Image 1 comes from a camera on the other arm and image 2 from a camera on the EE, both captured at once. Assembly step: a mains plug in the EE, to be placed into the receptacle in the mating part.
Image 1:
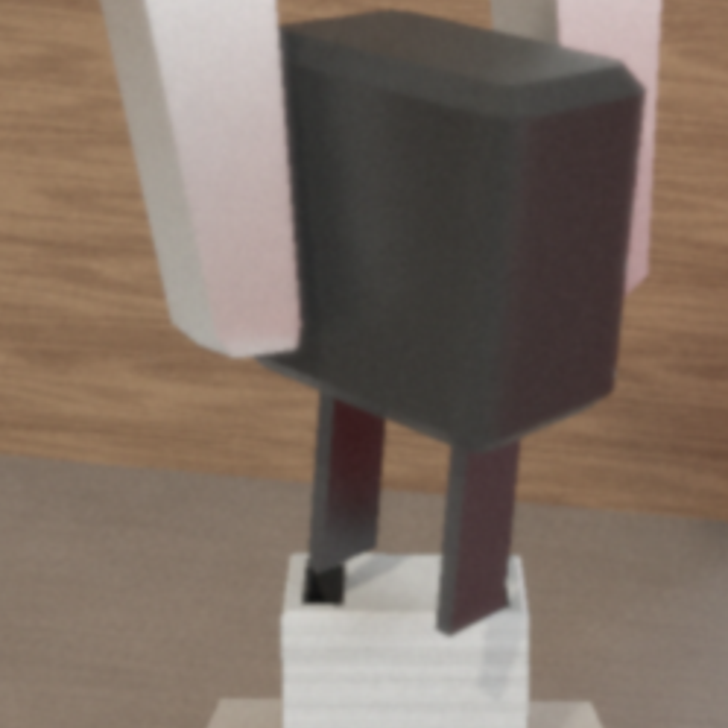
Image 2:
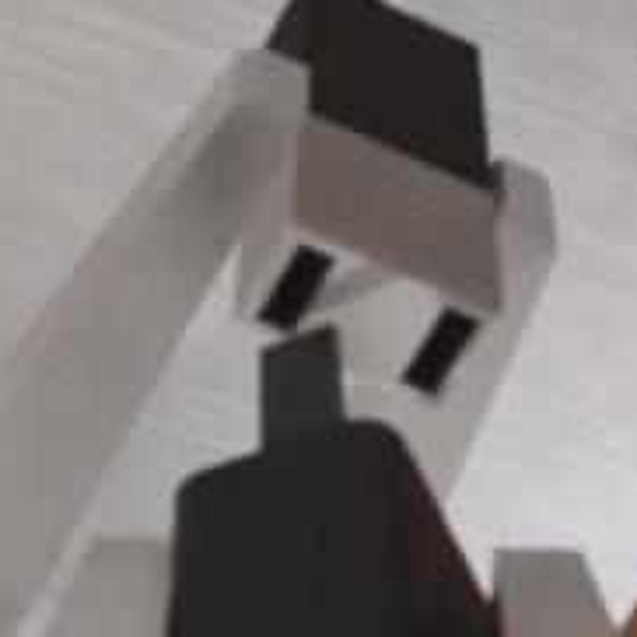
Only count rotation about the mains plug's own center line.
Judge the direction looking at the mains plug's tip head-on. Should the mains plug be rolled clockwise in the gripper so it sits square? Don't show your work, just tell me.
no

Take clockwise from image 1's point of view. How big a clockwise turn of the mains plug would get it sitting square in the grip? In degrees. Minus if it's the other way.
23

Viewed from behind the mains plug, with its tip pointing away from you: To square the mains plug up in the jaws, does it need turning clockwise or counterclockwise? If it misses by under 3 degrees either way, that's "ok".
clockwise

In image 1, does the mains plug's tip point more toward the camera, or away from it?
away

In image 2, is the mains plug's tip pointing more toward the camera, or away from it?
away
